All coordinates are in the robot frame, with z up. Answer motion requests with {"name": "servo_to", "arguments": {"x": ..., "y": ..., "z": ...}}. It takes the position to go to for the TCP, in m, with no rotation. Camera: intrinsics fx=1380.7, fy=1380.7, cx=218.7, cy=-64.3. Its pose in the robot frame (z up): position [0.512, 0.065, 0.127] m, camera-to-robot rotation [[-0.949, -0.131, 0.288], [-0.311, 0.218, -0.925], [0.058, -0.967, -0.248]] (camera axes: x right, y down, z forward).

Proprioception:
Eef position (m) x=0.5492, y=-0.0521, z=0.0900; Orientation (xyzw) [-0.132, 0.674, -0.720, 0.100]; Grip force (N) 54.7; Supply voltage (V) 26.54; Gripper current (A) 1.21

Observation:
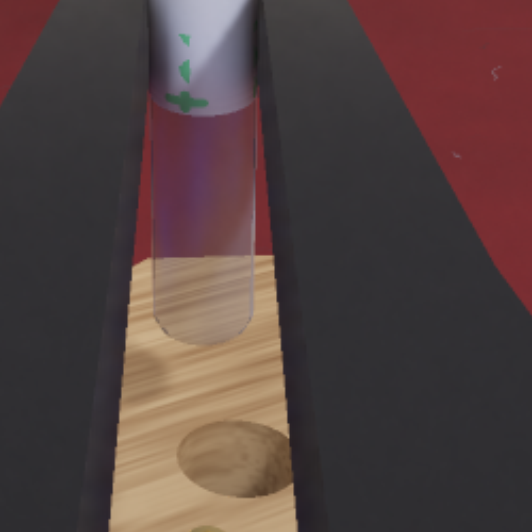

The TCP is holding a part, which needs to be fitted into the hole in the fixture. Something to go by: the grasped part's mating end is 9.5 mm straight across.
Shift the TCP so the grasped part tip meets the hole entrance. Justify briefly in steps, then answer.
Now at x=0.5492, y=-0.0521, z=0.0900
Move by x=-0.0053, y=0.0030, z=-0.0117
x: 0.5492 - 0.0053 = 0.5439
y: -0.0521 + 0.0030 = -0.0491
z: 0.0900 - 0.0117 = 0.0783
=> {"name": "servo_to", "arguments": {"x": 0.5439, "y": -0.0491, "z": 0.0783}}
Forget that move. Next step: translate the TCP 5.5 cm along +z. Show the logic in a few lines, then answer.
Now at x=0.5492, y=-0.0521, z=0.0900
Move by x=0.0000, y=0.0000, z=0.0550
x: 0.5492 + 0.0000 = 0.5492
y: -0.0521 + 0.0000 = -0.0521
z: 0.0900 + 0.0550 = 0.1450
=> {"name": "servo_to", "arguments": {"x": 0.5492, "y": -0.0521, "z": 0.1450}}
